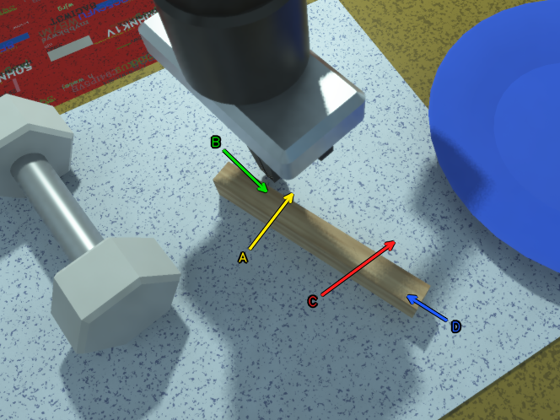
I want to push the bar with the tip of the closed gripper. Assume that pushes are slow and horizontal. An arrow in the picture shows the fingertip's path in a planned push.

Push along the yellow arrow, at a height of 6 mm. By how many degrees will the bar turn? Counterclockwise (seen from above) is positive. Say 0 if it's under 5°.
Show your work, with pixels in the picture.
The push goes from [250, 248] to [291, 194].
In the picture, it goes mostly up.
The center of mass is at [316, 236].
The push's line passes left of the center of mass.
Pushing up, left of the center of mass, turns it clockwise.
Answer: -23
